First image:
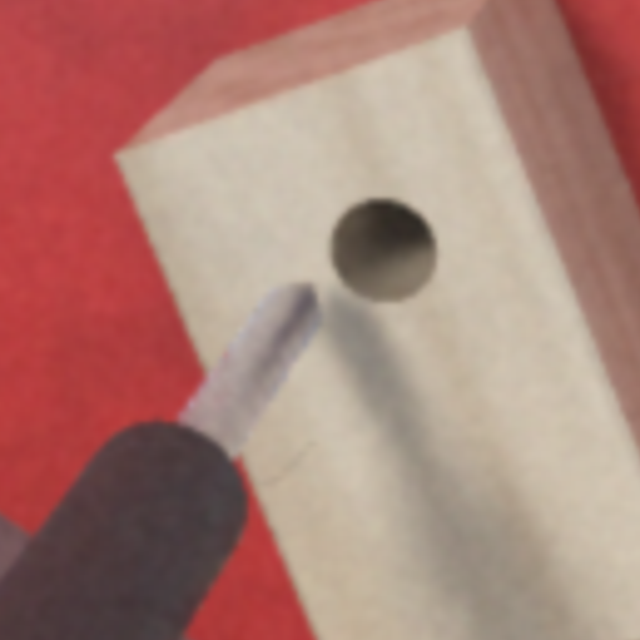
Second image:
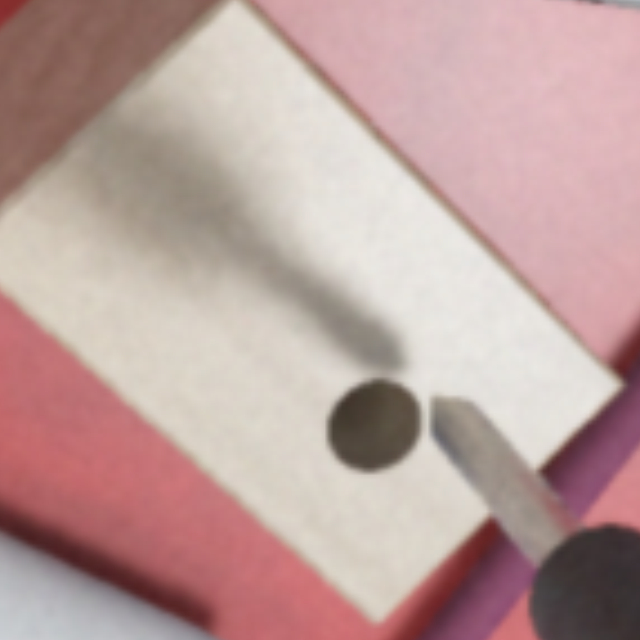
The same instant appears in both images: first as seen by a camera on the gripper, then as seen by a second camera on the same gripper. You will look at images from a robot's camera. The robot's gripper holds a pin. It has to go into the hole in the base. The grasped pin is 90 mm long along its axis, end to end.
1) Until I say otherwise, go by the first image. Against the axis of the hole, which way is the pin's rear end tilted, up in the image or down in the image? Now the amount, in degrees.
down, 2°

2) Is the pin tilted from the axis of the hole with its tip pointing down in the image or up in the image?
up

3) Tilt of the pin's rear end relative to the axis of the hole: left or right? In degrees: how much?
0°

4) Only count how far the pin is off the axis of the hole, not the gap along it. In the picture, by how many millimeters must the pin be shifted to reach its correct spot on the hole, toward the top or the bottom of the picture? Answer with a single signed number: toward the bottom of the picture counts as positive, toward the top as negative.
-1.6 mm

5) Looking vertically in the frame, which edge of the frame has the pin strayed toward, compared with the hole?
The bottom edge
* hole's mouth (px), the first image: [383, 250]
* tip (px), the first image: [309, 285]
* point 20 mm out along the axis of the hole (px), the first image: [317, 347]
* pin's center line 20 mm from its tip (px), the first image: [232, 400]
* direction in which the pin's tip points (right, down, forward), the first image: [0.32, -0.26, 0.91]
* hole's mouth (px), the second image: [375, 426]
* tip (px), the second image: [434, 398]
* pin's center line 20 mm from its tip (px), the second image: [525, 505]
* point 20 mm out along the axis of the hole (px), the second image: [460, 547]
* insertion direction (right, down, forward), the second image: [-0.43, -0.30, 0.86]
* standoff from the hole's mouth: 3.0 mm
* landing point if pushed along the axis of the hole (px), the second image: [421, 382]
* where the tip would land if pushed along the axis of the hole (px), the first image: [319, 271]
